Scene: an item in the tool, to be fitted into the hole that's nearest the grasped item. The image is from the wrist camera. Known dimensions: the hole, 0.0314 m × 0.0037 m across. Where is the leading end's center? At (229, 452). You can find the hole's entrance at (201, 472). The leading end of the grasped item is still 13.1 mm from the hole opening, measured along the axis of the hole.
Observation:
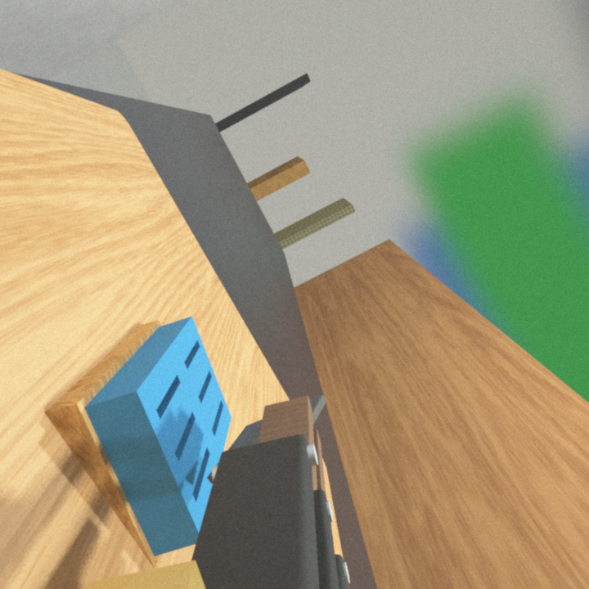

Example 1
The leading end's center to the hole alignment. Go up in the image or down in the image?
down
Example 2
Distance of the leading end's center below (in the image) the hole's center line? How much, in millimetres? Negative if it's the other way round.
-4.0
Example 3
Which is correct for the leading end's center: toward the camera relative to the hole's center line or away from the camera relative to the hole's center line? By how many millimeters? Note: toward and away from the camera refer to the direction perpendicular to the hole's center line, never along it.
toward, 1.7 mm
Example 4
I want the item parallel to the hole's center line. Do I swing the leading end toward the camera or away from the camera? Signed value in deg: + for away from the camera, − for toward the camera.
-30.8
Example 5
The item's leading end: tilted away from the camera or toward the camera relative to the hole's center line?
away
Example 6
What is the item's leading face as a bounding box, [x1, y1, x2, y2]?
[206, 425, 249, 484]
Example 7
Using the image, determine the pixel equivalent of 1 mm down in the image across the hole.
2.7
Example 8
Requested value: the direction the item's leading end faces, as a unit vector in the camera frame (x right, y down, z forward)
[-0.74, 0.43, 0.52]
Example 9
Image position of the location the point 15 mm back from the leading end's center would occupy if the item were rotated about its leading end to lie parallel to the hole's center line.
(265, 441)
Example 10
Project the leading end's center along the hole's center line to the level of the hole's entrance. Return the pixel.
(198, 462)
